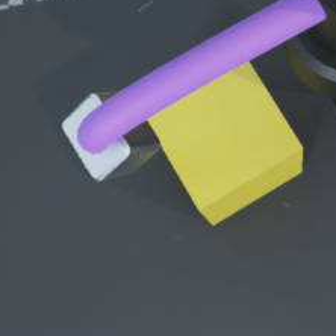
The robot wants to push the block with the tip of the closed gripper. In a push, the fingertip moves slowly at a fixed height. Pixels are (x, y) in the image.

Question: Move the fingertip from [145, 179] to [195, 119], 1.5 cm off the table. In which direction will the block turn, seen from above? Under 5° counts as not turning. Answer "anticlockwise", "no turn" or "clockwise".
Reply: clockwise
